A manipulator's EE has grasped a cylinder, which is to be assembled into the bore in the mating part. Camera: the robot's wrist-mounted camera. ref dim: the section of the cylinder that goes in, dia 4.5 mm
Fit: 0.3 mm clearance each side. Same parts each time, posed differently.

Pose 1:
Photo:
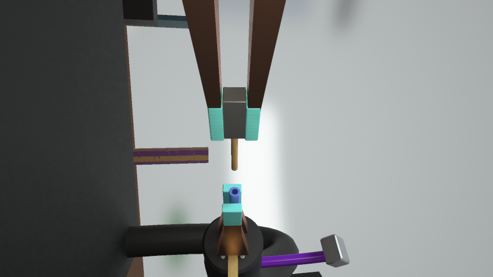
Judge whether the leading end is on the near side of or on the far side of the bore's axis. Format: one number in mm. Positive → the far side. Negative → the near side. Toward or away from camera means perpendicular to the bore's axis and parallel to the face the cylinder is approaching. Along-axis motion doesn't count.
0.0

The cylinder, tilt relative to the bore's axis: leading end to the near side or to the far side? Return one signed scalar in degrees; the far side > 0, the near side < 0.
0

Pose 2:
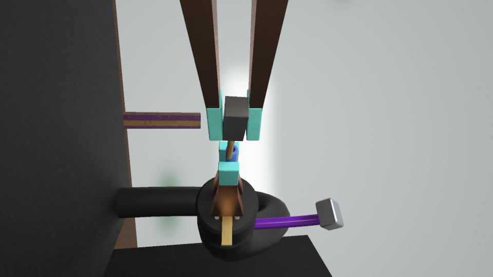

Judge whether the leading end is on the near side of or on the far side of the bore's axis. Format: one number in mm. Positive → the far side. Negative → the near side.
-6.6

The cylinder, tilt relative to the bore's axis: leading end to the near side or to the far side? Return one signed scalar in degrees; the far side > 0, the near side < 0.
+8

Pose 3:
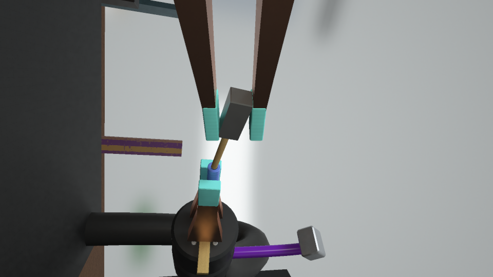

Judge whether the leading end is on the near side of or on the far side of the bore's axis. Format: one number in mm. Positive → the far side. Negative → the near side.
-1.7

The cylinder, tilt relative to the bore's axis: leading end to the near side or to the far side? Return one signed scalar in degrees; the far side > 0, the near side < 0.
0

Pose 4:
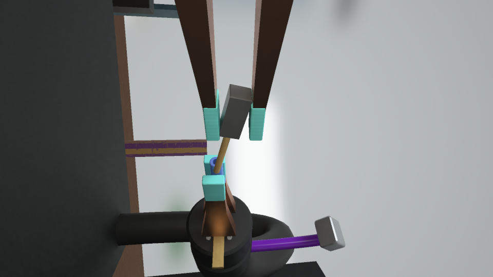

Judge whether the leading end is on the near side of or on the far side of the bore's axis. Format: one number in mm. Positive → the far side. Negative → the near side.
-8.7

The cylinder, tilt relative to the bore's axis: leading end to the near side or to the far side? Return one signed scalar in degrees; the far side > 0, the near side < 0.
-5

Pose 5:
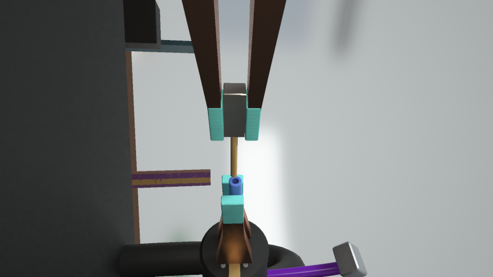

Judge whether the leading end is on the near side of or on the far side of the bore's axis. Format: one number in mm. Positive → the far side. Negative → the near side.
+2.4

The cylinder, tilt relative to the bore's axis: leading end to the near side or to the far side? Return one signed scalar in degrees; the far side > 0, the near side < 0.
-4

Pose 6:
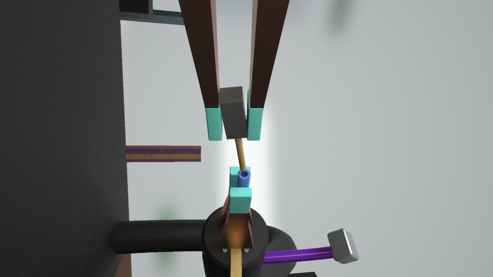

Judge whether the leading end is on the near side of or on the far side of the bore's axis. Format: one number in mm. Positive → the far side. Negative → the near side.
+2.8
